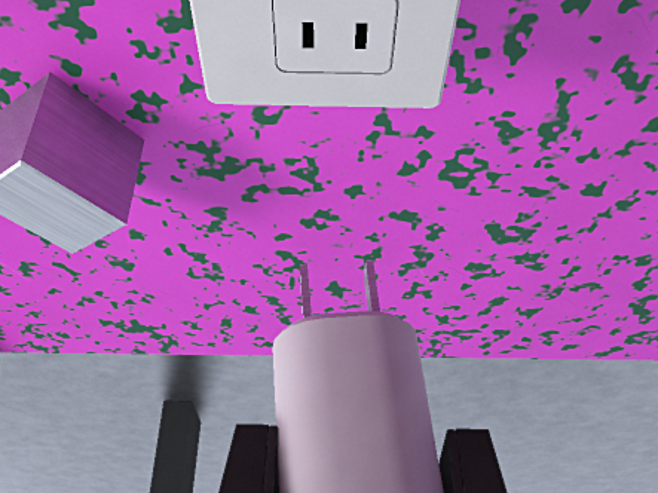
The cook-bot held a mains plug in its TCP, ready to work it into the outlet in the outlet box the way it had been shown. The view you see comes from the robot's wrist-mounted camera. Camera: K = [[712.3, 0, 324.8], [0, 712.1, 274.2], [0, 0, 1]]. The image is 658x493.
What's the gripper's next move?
Tilt the mains plug's tail end 6° left, pivoting on its tip. Shift the mains plug 0.12 cm left and 0.46 cm closer to the camera. Then push it straight in.
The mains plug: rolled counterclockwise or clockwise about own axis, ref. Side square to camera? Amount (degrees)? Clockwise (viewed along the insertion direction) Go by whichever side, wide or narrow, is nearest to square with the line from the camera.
4° clockwise
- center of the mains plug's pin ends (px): (336, 269)
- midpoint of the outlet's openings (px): (334, 35)
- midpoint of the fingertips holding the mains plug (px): (359, 452)
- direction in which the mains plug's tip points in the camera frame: [-0.08, -0.83, 0.55]
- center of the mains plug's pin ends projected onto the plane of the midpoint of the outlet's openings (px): (339, 51)
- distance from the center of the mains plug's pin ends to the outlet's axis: 0.47 cm
